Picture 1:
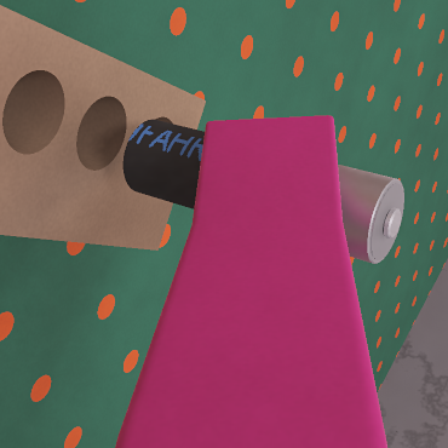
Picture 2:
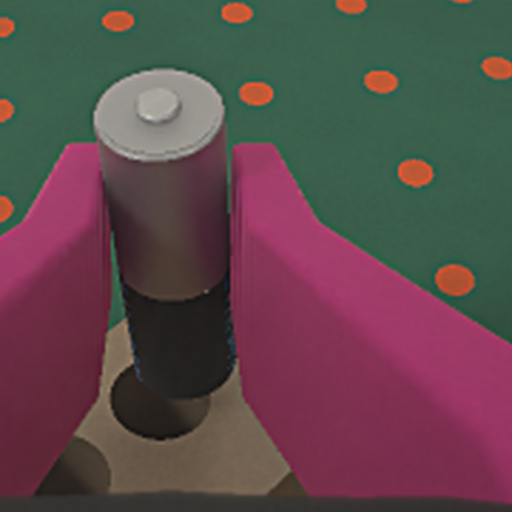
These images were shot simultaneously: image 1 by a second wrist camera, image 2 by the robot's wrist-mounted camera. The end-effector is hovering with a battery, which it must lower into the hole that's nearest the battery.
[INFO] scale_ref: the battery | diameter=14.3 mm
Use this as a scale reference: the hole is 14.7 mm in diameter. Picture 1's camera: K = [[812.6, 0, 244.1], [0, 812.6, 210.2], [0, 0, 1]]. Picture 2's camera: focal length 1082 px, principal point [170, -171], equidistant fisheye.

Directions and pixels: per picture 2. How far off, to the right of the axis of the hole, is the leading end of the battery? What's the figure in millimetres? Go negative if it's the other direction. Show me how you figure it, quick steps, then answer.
Tip at [185, 359], hole at [160, 397]
Gap along the axis ≈ 8.6 mm
Pushed straight in, it lands at [184, 389]
Its miss has a component of 24.1 px right
Scale that way ≈ 6.89 px/mm
Offset = 24.1 / 6.89 = 3.5 mm
So: 3.5
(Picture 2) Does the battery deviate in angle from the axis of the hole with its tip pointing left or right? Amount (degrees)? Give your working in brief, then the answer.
Tip at [185, 359]
50 mm back along its center line: [158, 110]
If it were straight, that would be at [189, 110]
The difference has a component of 30.3 px left
At about 9.24 px/mm, that's 30.3 / 9.24 = 3.3 mm
Its back end leans asin(3.3 / 50) = 4° that way, so its tip points right
So: 4° right
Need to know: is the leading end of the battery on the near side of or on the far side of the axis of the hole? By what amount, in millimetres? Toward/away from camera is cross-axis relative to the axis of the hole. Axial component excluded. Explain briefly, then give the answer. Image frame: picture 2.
Picture 2: tip at [185, 359], hole at [160, 397]
Picture 1: tip at [145, 155], hole at [102, 133]
Let g be the gap along the axis, d the offset away from picture 2's camera, and s the offset to the right in picture 2
s ≈ 3.5 mm
In picture 2 it looks 5.6 mm out along the axis: 0.51 g + 0.86 d - 0.02 s = 5.6
In picture 1 it looks 9.0 mm out along the axis: 0.8 g + 0.42 d + 0.43 s = 9.0
Solving: g = 8.6 mm, d = 1.5 mm
So: 1.5 mm to the far side
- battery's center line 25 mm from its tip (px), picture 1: [257, 186]
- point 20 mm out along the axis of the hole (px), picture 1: [188, 161]
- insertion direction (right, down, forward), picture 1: [-0.85, -0.30, 0.43]
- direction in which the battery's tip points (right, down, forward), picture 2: [0.07, 0.87, 0.49]
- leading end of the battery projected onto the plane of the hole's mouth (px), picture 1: [110, 143]
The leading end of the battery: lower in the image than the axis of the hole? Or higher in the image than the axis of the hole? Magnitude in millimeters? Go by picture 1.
1.4 mm lower
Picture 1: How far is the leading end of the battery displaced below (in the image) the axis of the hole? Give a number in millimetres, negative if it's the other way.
1.4
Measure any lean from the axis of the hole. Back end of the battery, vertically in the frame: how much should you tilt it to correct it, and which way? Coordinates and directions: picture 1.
3°, down
